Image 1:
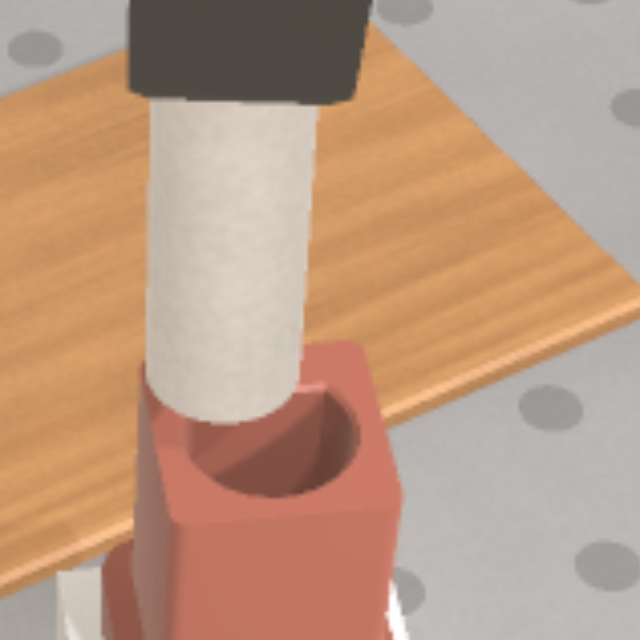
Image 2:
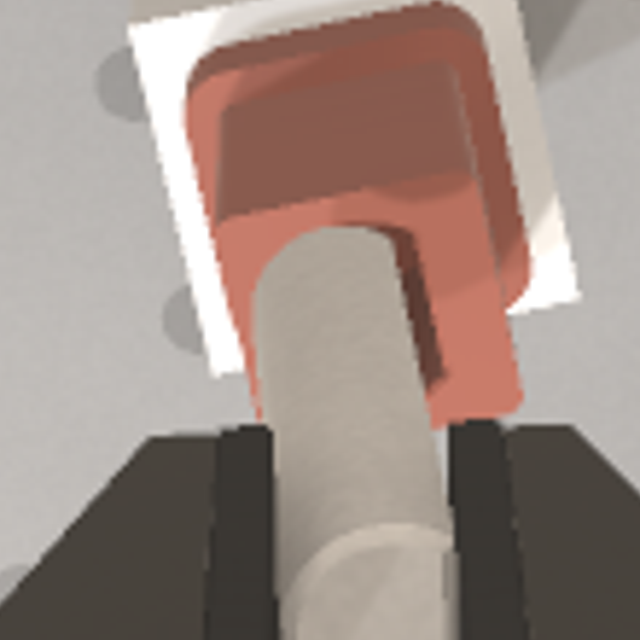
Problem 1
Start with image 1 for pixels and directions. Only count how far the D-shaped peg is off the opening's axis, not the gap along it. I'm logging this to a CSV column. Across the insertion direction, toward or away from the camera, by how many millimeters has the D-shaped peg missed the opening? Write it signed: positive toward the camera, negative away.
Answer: 1.7
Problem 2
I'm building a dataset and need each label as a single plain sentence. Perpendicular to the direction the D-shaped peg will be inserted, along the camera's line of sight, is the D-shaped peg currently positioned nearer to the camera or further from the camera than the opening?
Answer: It is positioned nearer to the camera.
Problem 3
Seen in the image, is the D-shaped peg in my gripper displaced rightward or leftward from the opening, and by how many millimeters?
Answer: Leftward, 3.1 mm
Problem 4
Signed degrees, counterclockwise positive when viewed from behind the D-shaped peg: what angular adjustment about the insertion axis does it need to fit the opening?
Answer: +11
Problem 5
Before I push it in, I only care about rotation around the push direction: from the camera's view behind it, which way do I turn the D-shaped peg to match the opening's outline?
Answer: Counterclockwise
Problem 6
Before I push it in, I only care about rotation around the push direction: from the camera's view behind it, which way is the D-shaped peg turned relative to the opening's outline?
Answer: Clockwise
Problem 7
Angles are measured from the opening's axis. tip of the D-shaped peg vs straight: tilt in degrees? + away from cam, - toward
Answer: -2°
